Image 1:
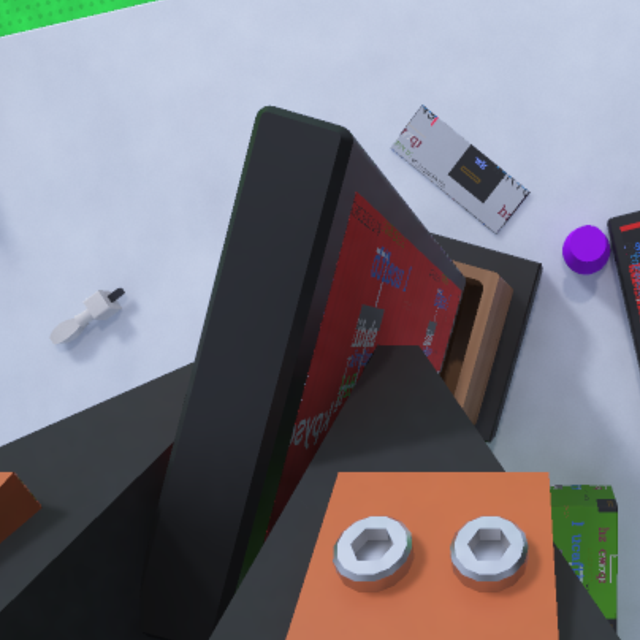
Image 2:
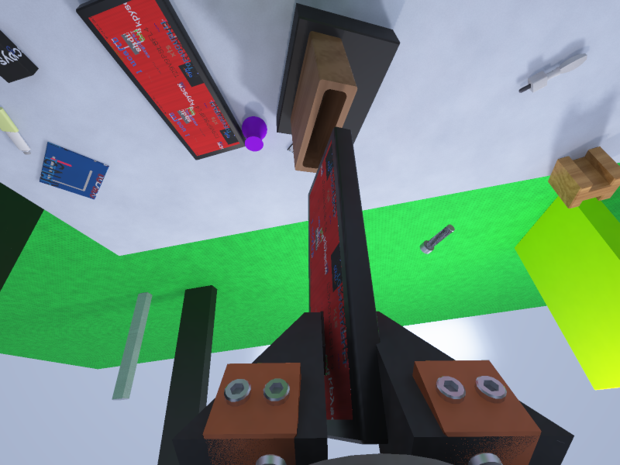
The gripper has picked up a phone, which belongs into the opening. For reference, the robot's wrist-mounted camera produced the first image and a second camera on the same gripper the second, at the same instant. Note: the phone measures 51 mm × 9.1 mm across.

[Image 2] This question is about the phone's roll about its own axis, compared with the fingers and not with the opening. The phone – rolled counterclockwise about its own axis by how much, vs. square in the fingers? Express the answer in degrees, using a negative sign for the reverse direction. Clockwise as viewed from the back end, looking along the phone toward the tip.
-16

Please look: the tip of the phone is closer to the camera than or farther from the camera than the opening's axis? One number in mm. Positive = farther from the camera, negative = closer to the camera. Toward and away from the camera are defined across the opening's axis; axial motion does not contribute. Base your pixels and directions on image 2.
0.0

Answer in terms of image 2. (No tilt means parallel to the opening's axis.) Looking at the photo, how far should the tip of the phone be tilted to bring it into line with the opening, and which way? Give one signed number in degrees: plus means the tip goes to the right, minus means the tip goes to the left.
-5°

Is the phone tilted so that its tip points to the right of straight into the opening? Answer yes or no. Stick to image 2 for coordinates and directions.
yes
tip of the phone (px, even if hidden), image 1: (429, 356)
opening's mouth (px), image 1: (446, 354)
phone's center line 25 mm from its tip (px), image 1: (415, 358)
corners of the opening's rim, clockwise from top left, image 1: (449, 272), (485, 282), (443, 435), (408, 424)
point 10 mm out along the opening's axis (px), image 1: (440, 355)
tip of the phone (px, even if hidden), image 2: (327, 166)
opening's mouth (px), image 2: (322, 134)
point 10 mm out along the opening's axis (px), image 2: (324, 145)
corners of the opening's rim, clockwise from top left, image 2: (325, 88), (348, 92), (319, 169), (301, 166)
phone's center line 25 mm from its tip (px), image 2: (329, 201)
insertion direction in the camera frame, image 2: [-0.09, -0.83, 0.55]
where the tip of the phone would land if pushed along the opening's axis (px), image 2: (321, 134)
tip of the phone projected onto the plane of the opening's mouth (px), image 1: (447, 354)
